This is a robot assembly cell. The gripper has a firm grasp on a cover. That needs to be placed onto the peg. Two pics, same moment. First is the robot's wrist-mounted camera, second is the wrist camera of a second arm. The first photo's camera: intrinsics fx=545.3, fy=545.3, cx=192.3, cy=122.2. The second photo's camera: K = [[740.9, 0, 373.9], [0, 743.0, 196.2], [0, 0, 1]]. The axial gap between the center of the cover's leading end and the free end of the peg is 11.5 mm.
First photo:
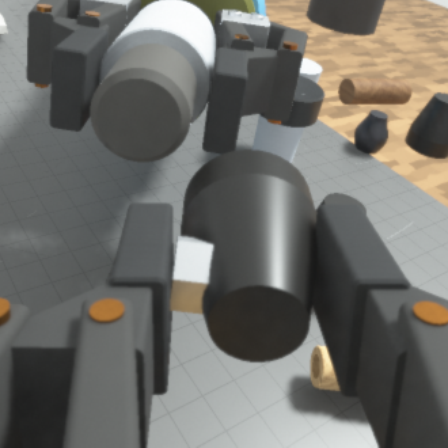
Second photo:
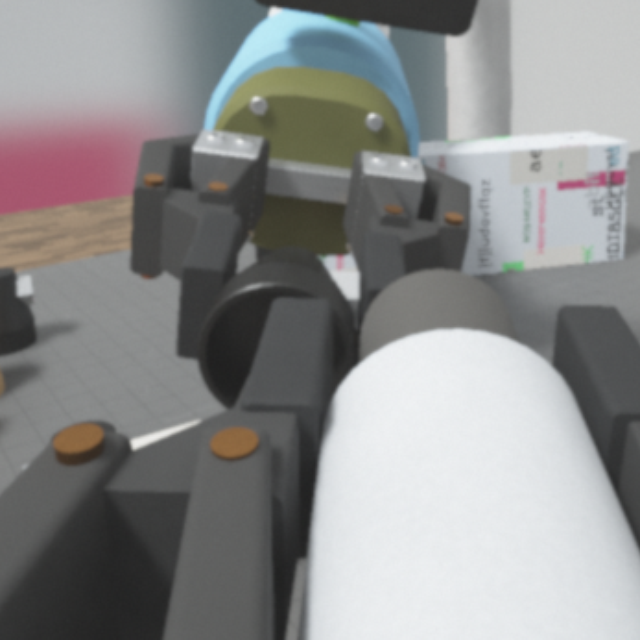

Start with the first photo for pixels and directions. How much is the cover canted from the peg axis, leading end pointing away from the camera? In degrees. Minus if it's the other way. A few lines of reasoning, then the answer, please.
If it were straight, the cover would be seen about 30° from end-on
It's seen about 33° from end-on
Its rear end leans 33 - 30 = 3° away from the camera, so its leading end points towards the camera
Final answer: -3

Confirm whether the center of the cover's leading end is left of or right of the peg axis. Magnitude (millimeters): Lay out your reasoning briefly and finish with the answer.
Leading end at (247, 205), peg at (138, 119)
Gap along the axis ≈ 11.5 mm
Pushed straight on, it lands at (245, 181)
Its miss has a component of 115.5 px right
Scale that way ≈ 4.16 px/mm
Offset = 115.5 / 4.16 = 27.8 mm
Final answer: 27.8 mm right

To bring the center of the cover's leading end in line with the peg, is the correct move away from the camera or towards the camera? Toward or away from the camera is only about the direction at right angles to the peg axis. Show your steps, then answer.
The first photo: leading end at (247, 205), peg at (138, 119)
The second photo: leading end at (276, 357), peg at (436, 333)
Let g be the gap along the axis, d the offset away from the first photo's camera, and s the offset to the right in the first photo
s ≈ 27.8 mm
In the first photo it looks 8.0 mm out along the axis: 0.4 g + 0.88 d - 0.25 s = 8.0
In the second photo it looks -0.5 mm out along the axis: 0.48 g - 0.86 d + 0.14 s = -0.5
Solving: g = 11.7 mm, d = 11.7 mm
Final answer: Towards

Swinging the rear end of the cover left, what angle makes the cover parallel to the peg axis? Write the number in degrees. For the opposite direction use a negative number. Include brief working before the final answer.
Leading end at (247, 205)
30 mm back along its center line: (256, 300)
If it were straight, that would be at (251, 293)
The difference has a component of 6.1 px right
At about 5.75 px/mm, that's 6.1 / 5.75 = 1.1 mm
Its rear end leans asin(1.1 / 30) = 2° that way, so its leading end points left
Final answer: 2
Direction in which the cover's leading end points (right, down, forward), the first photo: [0.04, -0.41, 0.91]
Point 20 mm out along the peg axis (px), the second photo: (429, 281)
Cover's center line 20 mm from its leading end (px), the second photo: (286, 310)
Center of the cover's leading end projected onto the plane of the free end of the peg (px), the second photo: (266, 393)
